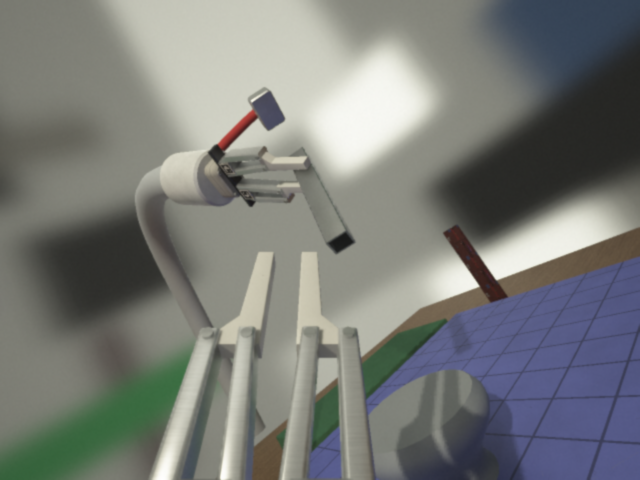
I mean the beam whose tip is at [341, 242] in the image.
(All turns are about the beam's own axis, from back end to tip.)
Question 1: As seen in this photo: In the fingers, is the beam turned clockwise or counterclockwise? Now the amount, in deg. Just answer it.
Counterclockwise, 7°
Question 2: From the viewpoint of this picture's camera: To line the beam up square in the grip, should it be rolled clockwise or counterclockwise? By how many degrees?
Clockwise, 7°
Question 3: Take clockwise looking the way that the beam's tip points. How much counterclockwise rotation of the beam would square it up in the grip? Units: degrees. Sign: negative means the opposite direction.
7
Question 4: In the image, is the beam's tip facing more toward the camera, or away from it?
Toward
